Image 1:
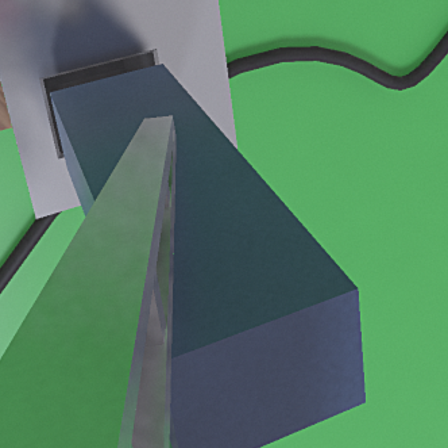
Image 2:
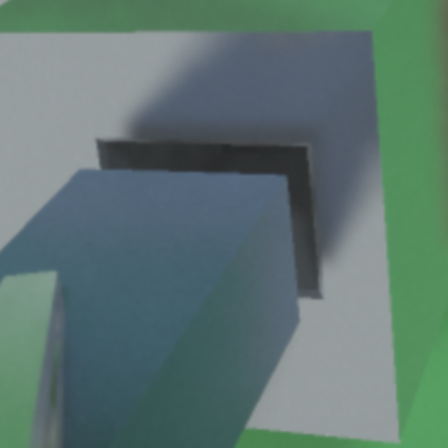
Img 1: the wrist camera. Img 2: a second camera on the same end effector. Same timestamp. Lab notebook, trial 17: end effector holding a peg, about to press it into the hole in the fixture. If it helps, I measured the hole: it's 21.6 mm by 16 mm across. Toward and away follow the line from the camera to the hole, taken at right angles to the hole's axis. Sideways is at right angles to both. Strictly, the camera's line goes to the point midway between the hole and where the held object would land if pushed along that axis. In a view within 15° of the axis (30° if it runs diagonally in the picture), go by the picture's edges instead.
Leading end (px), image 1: [114, 115]
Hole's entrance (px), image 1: [107, 103]
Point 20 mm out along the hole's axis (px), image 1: [132, 147]
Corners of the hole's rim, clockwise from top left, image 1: [43, 80], [154, 52], [166, 125], [60, 155]
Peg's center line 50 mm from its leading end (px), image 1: [203, 266]
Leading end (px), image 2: [189, 244]
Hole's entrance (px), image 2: [209, 218]
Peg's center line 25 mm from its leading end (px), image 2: [92, 377]
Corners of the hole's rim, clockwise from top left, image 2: [102, 143], [305, 148], [318, 293], [122, 280]
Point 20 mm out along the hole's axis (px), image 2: [140, 313]
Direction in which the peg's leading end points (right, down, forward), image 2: [0.35, -0.39, 0.85]
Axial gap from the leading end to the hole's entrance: 6.1 mm
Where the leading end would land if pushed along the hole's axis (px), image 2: [208, 218]
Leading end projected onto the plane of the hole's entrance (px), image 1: [107, 103]
